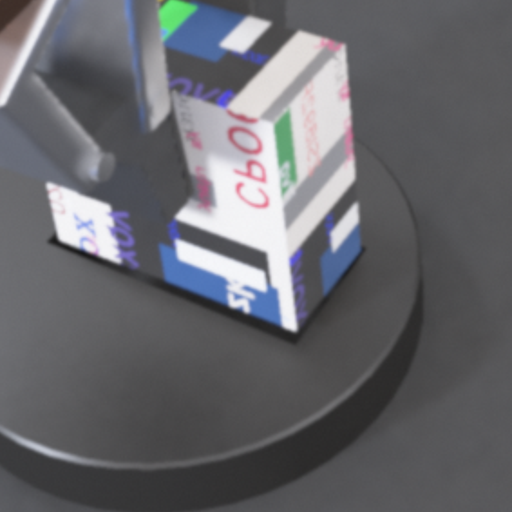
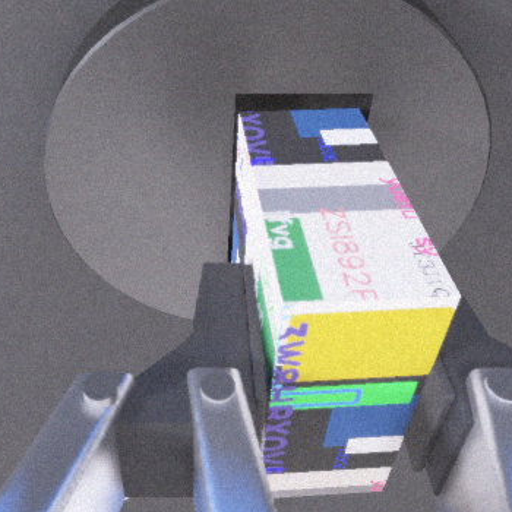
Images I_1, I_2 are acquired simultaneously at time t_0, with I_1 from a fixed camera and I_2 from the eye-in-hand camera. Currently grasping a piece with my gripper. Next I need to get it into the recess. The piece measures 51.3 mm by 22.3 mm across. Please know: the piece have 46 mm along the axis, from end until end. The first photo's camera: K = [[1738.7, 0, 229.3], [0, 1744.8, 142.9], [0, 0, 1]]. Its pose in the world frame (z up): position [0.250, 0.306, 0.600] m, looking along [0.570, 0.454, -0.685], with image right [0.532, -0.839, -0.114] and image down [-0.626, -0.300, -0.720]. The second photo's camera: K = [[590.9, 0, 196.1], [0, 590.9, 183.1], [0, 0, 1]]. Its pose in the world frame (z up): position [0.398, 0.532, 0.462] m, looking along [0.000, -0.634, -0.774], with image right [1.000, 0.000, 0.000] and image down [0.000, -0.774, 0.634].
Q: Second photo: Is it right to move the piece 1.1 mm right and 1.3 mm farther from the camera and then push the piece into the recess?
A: Not yet. That move goes the wrong way. Swing the piece's tail end 4° left, pivoting on its leading end. Move the piece 1.1 mm right and 1.3 mm closer to the camera. Then slide it straight in.
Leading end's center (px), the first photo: (207, 244)
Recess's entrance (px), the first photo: (204, 245)
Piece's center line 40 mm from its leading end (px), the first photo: (180, 70)
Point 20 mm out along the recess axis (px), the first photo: (189, 167)
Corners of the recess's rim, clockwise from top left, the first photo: (123, 156), (367, 248), (295, 345), (46, 242)
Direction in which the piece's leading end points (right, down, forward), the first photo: [0.10, 0.76, 0.64]
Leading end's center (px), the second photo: (286, 215)
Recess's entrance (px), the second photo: (289, 205)
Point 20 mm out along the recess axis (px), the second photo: (302, 276)
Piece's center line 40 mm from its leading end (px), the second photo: (332, 380)
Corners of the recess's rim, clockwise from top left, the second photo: (235, 93), (373, 93), (331, 289), (225, 289)
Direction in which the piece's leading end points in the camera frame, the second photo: [-0.06, -0.61, 0.79]
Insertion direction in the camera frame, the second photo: [0.00, -0.63, 0.77]
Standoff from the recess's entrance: 1.5 mm
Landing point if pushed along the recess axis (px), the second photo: (285, 210)
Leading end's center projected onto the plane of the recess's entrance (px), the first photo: (208, 250)
